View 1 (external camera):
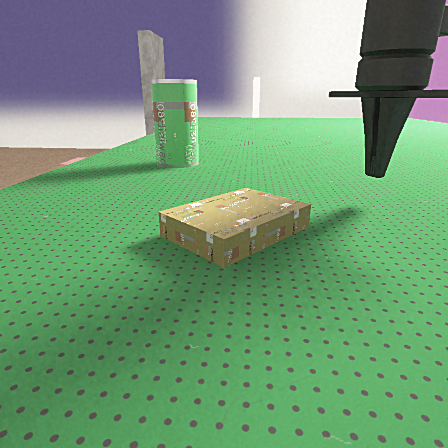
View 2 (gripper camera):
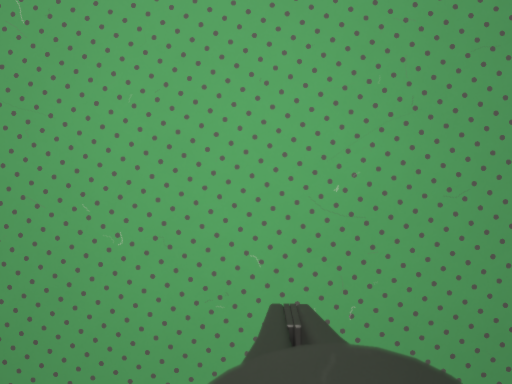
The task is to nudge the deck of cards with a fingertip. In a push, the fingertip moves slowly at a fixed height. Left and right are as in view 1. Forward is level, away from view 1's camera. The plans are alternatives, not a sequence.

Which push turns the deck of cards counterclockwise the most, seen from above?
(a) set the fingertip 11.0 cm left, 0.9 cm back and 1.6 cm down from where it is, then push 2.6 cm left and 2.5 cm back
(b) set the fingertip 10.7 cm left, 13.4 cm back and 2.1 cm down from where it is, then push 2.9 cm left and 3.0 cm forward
(a)
